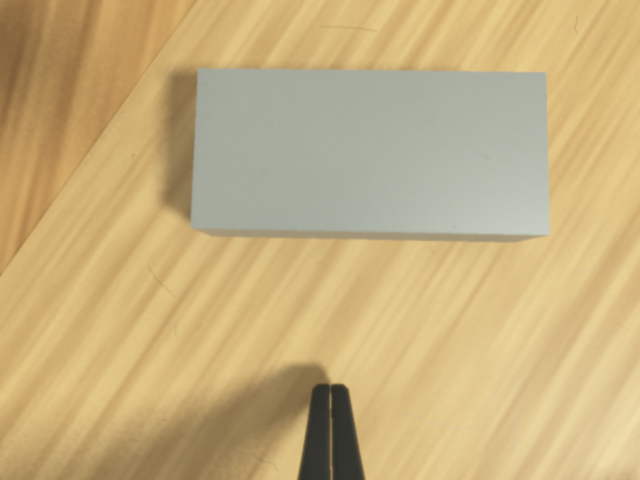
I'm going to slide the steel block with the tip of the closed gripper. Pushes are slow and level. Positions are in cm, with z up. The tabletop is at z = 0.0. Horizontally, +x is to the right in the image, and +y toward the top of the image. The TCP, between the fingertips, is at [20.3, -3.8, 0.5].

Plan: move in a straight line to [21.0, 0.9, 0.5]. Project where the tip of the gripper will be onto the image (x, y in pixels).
[360, 184]

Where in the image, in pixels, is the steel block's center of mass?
[366, 161]

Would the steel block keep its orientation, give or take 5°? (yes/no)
yes

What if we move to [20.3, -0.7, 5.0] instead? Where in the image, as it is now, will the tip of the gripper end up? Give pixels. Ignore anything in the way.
[330, 225]
